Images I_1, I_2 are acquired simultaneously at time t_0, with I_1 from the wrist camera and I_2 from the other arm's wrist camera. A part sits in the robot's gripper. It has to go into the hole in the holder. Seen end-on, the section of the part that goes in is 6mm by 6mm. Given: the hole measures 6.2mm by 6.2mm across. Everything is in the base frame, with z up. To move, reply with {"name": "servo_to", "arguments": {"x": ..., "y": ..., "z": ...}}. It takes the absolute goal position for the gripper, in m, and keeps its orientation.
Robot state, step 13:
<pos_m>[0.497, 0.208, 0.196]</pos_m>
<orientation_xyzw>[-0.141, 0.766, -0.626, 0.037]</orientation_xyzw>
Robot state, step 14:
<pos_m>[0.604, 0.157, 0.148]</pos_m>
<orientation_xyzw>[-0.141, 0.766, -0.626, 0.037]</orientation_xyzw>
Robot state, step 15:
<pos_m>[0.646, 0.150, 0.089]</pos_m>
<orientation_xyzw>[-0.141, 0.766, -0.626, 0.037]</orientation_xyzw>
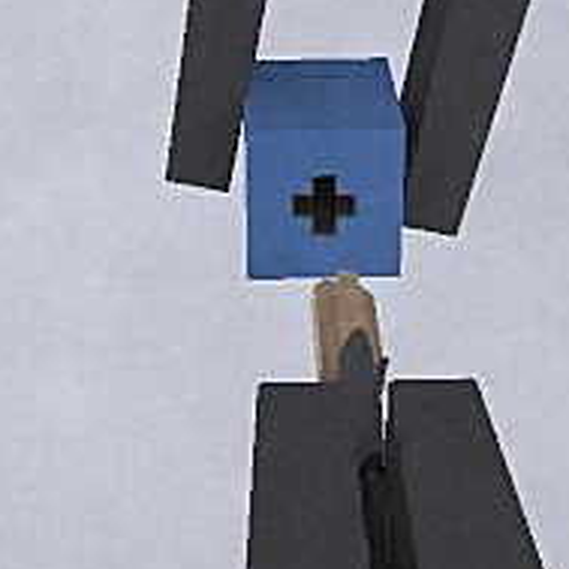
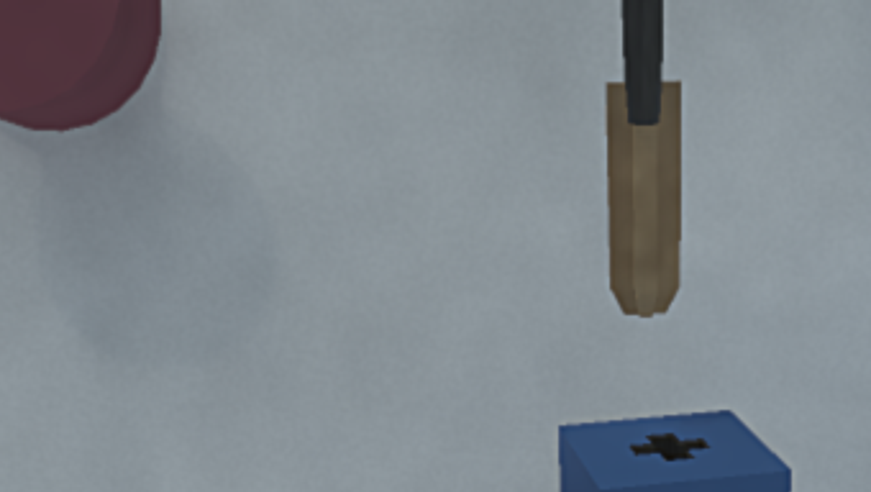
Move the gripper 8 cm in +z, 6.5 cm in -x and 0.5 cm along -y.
{"name": "servo_to", "arguments": {"x": 0.581, "y": 0.145, "z": 0.169}}

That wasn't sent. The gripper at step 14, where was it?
[0.604, 0.157, 0.148]
